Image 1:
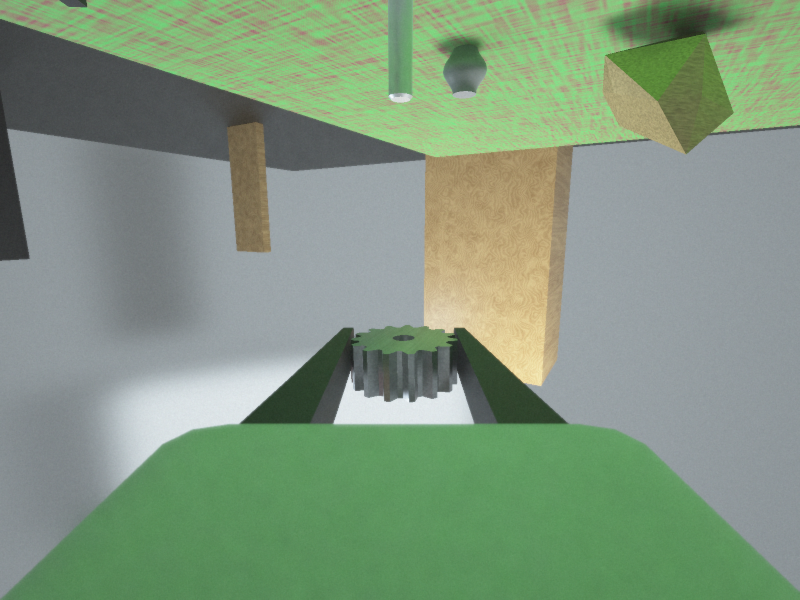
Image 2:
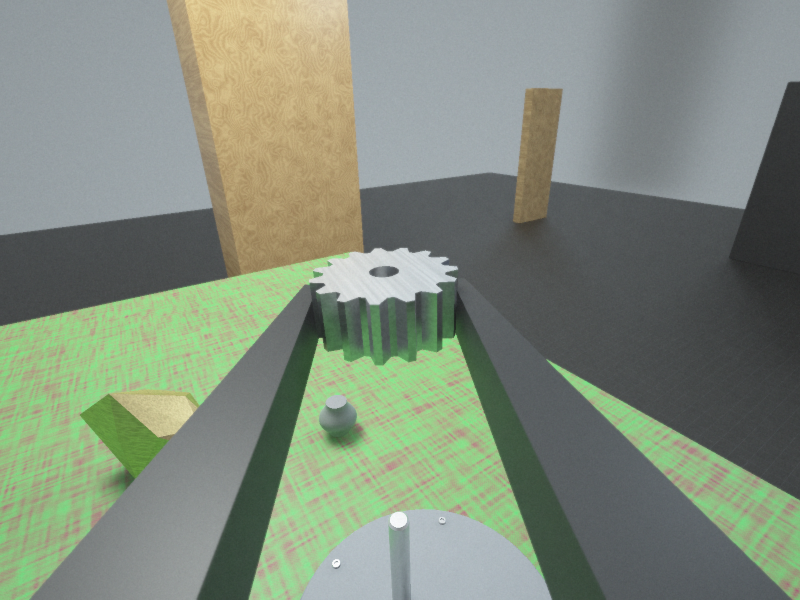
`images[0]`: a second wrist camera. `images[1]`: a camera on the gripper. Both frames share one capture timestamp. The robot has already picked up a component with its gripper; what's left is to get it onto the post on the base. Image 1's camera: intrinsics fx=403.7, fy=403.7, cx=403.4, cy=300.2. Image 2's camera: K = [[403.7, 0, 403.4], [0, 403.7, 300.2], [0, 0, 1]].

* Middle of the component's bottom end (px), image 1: (403, 337)
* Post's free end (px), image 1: (400, 99)
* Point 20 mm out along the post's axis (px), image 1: (400, 157)
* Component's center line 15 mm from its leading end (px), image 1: (404, 372)
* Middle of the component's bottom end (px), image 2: (387, 325)
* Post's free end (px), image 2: (398, 519)
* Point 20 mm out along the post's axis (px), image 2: (397, 484)
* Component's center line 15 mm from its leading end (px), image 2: (384, 281)
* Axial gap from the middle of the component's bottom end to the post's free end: 90 mm
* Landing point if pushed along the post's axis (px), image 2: (395, 517)
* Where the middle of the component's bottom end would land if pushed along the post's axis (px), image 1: (403, 100)

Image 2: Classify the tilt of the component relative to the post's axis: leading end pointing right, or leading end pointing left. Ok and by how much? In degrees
Right, 1 degree

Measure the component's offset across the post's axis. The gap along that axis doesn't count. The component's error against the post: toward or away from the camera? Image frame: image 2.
Away

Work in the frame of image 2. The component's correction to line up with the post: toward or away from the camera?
Toward
